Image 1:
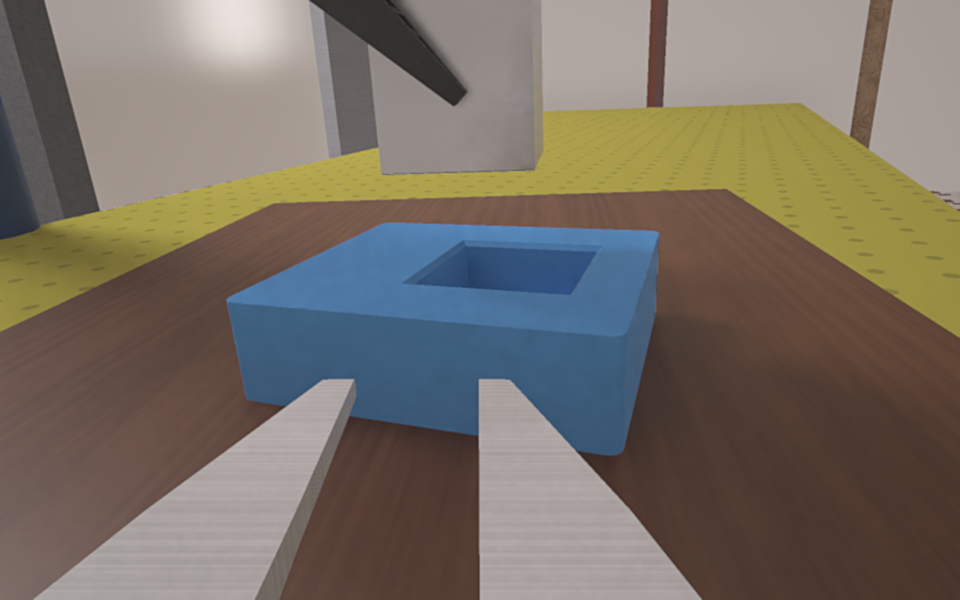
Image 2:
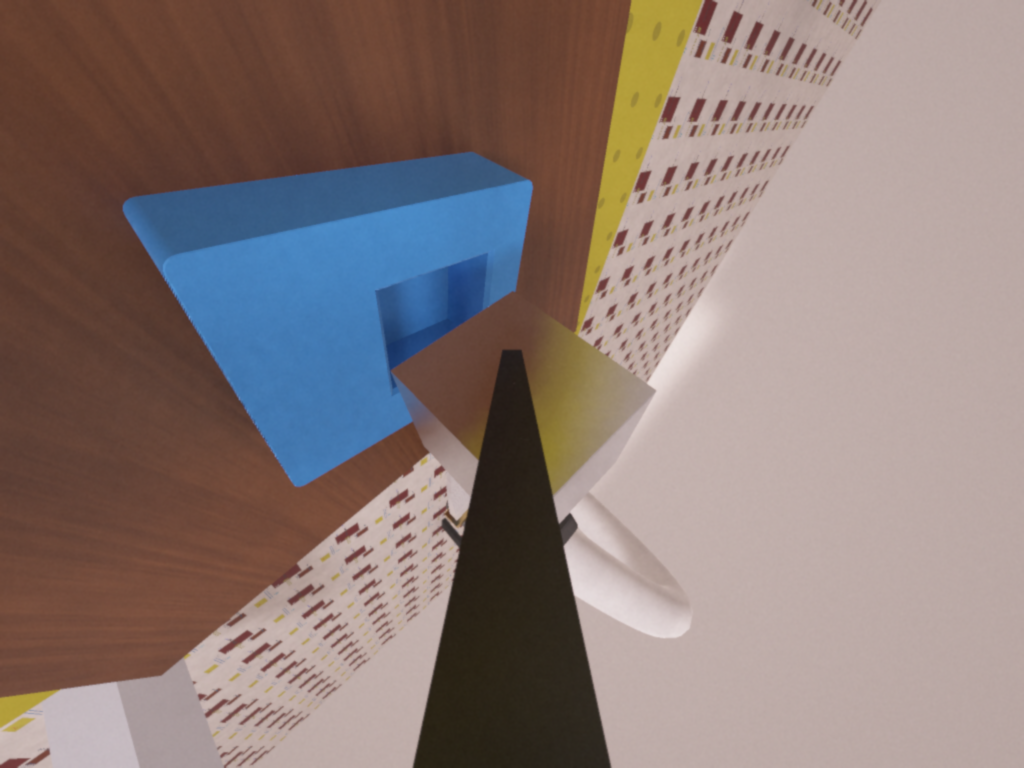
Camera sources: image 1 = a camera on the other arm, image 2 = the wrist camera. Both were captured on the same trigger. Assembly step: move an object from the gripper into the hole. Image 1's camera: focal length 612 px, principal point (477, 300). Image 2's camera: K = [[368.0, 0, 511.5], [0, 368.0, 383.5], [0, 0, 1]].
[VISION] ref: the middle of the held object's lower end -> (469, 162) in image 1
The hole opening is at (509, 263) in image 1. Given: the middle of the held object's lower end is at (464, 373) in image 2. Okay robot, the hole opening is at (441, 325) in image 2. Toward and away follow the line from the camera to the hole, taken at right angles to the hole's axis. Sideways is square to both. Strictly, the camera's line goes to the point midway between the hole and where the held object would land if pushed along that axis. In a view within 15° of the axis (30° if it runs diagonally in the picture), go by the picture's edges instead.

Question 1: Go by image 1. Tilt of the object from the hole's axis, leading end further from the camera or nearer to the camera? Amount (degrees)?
0°
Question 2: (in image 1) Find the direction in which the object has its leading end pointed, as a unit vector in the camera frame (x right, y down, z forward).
[0.05, 0.94, 0.34]
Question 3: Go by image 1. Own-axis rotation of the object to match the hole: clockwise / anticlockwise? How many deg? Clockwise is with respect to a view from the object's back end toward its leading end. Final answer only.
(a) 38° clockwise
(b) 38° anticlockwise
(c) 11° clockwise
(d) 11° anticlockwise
c
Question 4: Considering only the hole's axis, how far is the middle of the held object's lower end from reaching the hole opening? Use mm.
34.1 mm
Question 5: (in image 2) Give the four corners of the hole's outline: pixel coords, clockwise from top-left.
(380, 292), (491, 254), (481, 346), (394, 391)
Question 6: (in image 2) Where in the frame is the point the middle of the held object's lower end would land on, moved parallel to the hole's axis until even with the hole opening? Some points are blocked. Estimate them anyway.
(410, 325)
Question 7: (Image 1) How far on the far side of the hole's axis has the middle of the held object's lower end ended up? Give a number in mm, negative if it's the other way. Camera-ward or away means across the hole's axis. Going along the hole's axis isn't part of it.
11.7
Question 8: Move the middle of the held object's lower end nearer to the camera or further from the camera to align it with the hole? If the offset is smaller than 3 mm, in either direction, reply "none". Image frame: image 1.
Nearer
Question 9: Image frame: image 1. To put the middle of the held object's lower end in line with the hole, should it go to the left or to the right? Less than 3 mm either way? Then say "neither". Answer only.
Right
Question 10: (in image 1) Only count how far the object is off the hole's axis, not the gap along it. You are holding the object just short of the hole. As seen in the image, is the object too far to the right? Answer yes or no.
No
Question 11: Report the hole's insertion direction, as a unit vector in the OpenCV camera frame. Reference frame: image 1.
[0.05, 0.94, 0.34]
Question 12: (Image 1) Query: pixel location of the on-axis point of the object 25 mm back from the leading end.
(465, 87)
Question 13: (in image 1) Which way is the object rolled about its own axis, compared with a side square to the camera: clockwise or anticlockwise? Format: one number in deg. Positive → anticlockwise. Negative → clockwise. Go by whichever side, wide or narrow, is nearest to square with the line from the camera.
-10
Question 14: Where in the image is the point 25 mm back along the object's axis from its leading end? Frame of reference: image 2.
(511, 415)
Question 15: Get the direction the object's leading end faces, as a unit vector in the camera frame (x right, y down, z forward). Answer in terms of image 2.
[-0.70, -0.59, 0.41]
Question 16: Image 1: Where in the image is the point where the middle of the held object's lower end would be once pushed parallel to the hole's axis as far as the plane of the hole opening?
(474, 255)
